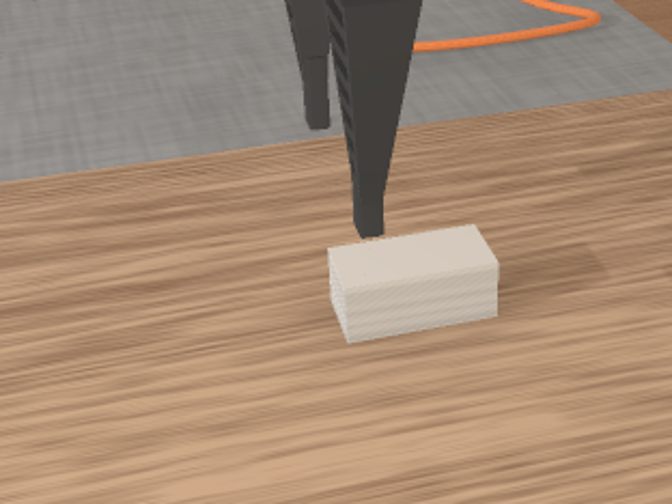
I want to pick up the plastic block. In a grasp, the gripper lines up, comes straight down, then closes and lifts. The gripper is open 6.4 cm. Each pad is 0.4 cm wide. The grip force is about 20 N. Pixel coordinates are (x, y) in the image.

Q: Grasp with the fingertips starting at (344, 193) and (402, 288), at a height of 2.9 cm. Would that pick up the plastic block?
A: No
